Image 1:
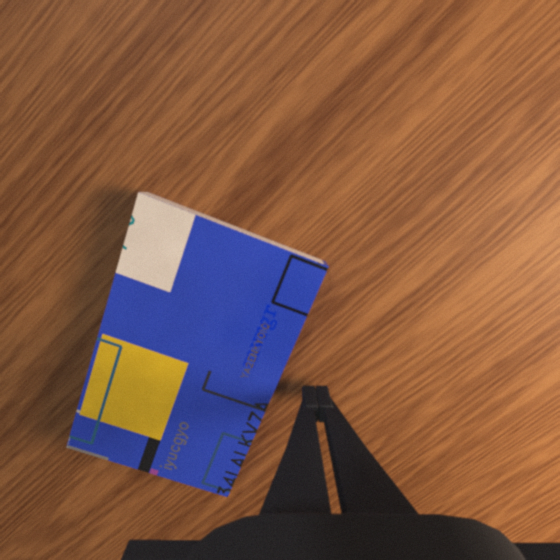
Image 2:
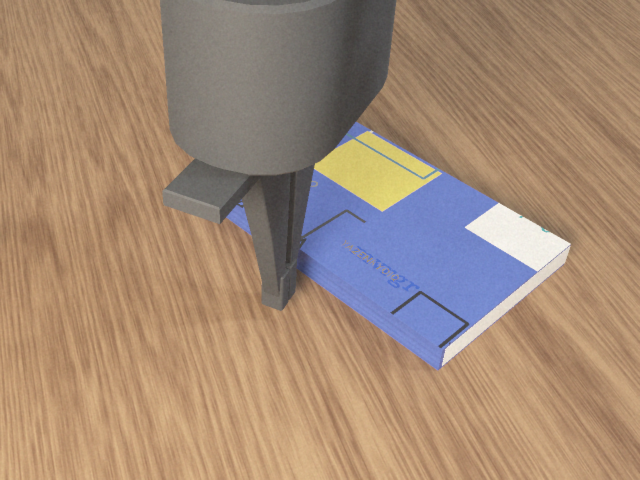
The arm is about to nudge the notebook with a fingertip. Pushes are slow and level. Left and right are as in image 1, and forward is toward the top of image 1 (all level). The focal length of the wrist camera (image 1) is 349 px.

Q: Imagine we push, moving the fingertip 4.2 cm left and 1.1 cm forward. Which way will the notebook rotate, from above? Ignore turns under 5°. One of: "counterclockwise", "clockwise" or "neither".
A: neither
